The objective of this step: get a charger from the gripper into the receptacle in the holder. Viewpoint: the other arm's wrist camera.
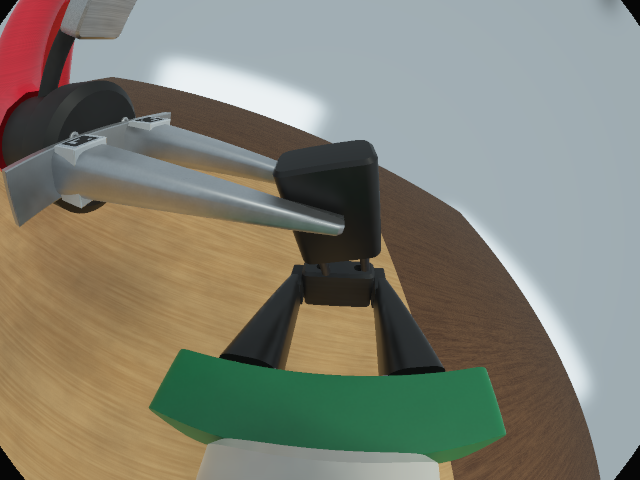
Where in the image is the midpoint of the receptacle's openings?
(340, 267)
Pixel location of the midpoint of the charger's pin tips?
(345, 270)
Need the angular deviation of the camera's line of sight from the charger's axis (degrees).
38
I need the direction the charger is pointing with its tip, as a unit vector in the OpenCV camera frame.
[0.19, 0.71, 0.68]
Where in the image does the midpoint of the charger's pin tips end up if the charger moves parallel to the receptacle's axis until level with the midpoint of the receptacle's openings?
(345, 274)
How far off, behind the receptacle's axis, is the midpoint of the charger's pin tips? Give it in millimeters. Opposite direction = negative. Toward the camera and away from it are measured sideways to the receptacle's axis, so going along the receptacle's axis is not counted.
-5
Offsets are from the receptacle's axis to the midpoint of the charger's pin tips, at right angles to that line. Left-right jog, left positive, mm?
3 mm
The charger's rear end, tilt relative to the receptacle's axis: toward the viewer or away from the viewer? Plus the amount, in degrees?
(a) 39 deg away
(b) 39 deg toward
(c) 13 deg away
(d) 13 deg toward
d
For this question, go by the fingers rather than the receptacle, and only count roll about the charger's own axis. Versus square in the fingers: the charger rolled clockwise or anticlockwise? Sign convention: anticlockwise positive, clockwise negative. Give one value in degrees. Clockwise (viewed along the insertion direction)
-1
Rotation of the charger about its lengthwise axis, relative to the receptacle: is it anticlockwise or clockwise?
Anticlockwise
